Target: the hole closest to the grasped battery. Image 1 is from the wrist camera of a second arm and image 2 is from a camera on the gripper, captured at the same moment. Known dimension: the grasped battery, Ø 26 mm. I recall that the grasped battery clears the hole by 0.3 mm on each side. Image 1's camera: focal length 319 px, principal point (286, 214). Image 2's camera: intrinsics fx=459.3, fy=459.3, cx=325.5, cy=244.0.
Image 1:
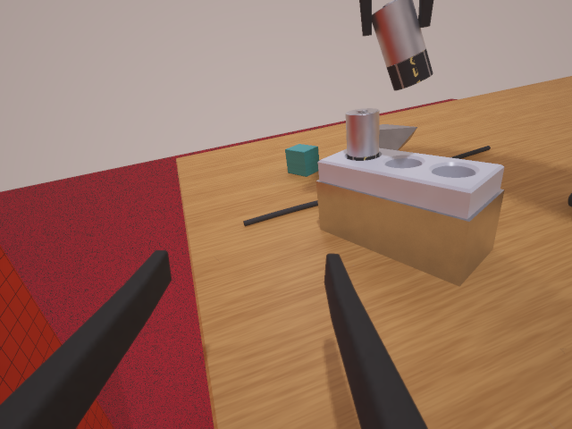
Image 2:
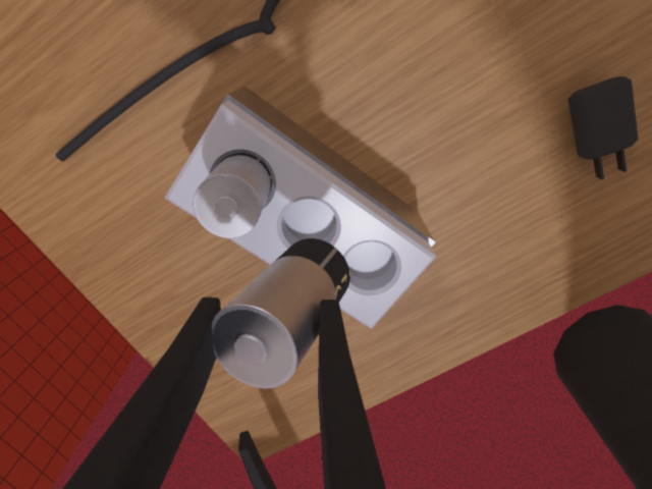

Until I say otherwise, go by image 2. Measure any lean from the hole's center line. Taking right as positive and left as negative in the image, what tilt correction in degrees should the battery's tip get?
-18.7°
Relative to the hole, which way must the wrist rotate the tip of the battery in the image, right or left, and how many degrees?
Left, 18.7 degrees
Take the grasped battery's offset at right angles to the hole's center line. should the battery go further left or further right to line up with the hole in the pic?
further left
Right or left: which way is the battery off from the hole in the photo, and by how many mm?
Right, 4 mm
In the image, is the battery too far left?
No
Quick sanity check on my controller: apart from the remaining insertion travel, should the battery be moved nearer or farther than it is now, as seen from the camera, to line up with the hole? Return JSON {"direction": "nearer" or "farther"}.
{"direction": "farther"}
